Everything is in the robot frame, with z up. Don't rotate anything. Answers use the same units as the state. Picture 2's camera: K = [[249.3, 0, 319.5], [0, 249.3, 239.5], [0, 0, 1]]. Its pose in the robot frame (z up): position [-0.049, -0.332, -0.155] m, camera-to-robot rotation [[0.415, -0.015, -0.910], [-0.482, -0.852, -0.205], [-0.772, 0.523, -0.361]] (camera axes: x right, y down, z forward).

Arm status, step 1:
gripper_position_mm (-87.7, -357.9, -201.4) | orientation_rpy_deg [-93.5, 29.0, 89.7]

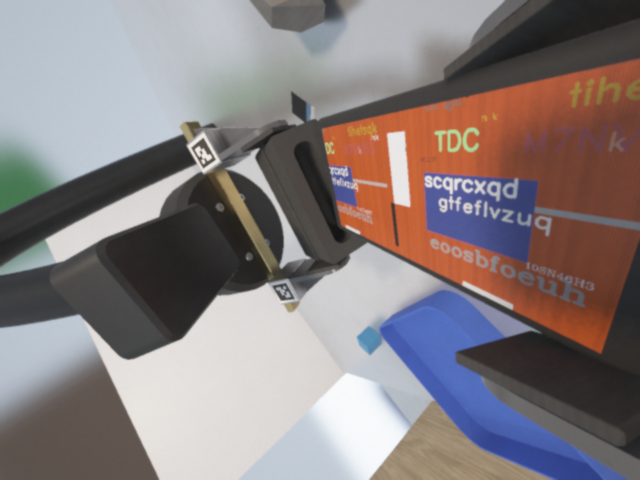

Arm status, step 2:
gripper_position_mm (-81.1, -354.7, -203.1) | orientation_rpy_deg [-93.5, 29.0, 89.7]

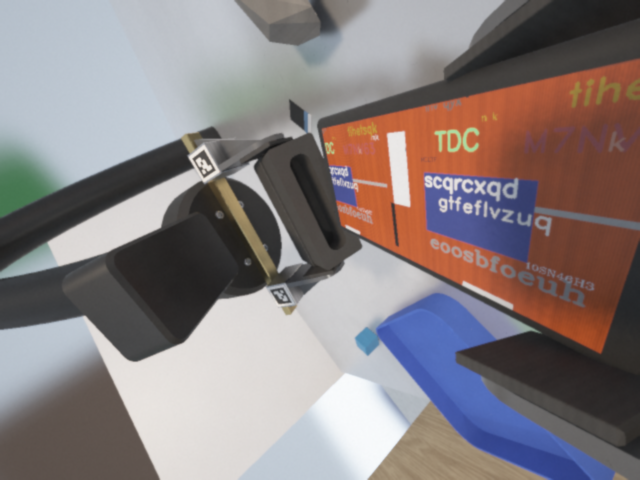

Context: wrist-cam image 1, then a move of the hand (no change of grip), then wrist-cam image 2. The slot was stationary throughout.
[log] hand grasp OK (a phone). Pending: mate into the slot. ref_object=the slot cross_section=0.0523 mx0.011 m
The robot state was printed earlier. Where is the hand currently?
(-81.1, -354.7, -203.1)
